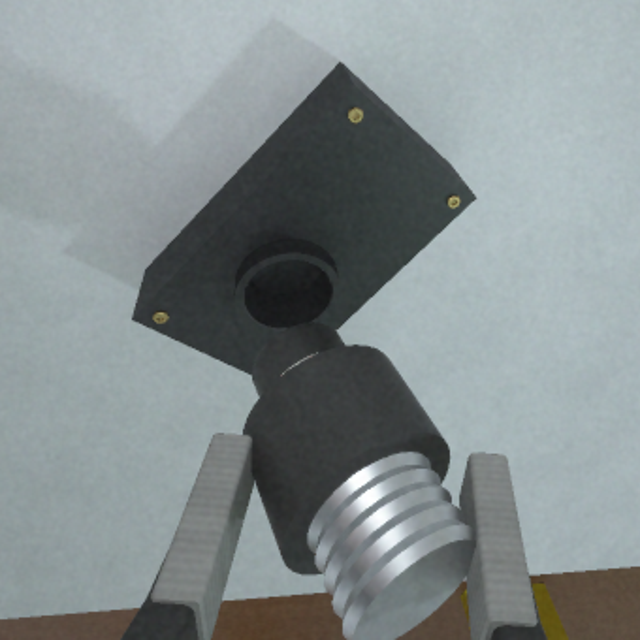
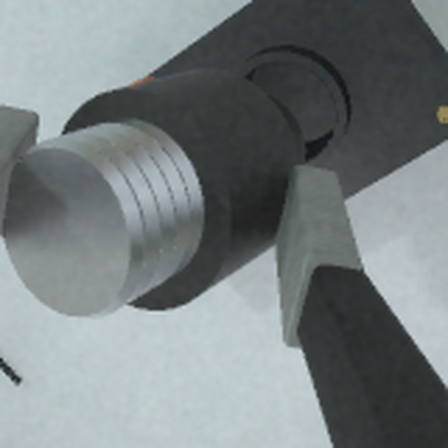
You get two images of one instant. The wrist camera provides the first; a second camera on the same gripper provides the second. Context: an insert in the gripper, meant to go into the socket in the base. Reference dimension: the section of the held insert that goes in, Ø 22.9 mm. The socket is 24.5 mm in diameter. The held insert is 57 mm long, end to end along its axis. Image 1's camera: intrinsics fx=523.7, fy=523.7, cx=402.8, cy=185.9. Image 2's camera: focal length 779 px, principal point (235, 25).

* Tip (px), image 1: (297, 358)
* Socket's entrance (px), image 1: (289, 296)
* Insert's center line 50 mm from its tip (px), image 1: (397, 553)
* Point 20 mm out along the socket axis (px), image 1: (294, 347)
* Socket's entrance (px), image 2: (282, 114)
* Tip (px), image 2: (257, 145)
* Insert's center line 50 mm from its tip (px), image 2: (94, 217)
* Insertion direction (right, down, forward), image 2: [0.26, -0.17, 0.95]
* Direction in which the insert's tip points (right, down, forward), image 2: [0.51, -0.08, 0.86]
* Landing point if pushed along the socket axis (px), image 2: (281, 113)
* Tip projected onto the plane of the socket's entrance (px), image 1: (290, 296)

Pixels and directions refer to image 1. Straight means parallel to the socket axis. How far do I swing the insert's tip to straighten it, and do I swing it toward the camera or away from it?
2.0°, away from the camera

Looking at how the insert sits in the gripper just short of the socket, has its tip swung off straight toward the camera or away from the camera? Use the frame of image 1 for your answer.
Its tip has swung 2.0° toward the camera.

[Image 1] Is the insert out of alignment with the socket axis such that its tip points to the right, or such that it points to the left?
Left
